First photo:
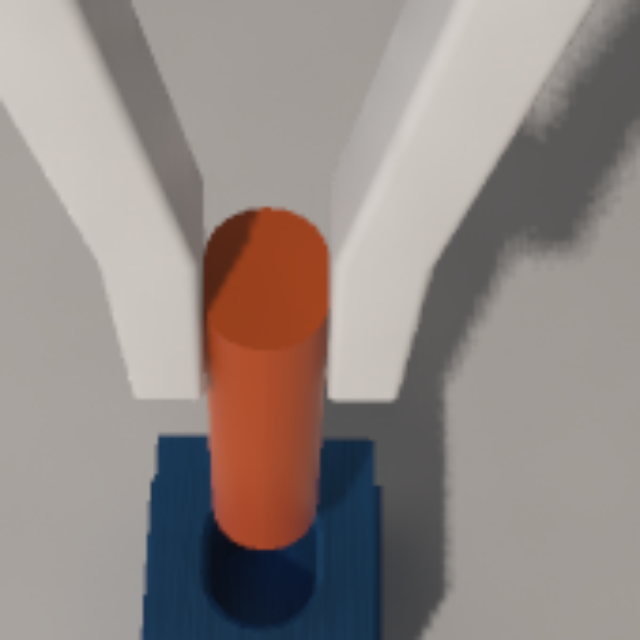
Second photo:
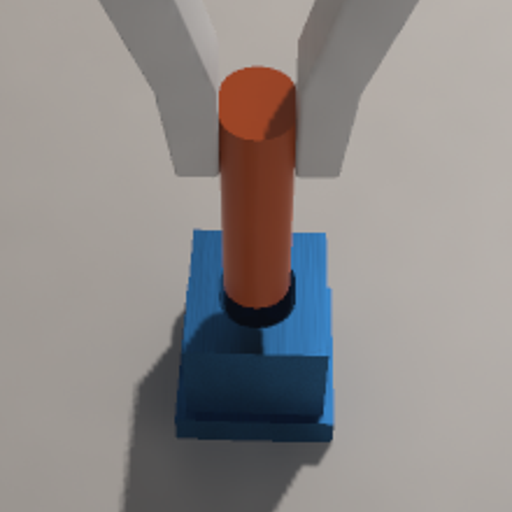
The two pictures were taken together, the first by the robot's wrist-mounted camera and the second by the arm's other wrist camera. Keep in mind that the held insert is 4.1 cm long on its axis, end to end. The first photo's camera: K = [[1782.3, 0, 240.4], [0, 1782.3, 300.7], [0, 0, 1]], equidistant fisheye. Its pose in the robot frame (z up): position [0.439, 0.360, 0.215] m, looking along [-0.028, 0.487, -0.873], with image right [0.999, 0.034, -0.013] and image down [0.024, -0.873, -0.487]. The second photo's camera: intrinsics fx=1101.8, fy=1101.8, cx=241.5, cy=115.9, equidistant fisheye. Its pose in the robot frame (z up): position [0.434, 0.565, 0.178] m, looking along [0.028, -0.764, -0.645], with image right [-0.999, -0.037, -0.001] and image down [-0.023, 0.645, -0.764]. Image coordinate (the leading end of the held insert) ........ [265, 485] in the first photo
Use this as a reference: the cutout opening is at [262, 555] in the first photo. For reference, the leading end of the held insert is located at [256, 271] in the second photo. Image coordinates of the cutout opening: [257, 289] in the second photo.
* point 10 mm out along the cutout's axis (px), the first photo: [262, 522]
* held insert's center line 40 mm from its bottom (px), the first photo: [266, 281]
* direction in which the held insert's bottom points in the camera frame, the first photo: [0.01, 0.55, 0.83]
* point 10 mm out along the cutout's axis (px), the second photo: [258, 252]
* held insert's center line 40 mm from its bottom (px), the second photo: [257, 105]
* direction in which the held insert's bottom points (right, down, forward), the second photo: [0.01, 0.71, 0.70]
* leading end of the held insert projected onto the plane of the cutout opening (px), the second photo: [256, 308]
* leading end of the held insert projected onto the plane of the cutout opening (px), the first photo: [265, 519]
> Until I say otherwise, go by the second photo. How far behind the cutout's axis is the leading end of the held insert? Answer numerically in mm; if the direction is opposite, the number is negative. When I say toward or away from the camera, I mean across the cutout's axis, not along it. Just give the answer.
-4.4
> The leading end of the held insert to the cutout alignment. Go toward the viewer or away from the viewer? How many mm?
away, 4.4 mm
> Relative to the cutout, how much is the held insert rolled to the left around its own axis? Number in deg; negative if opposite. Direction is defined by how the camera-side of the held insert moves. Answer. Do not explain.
-1.2
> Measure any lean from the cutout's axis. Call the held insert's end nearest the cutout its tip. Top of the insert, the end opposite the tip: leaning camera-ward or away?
Camera-ward
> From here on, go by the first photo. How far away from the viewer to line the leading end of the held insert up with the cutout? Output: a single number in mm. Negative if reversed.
-4.4
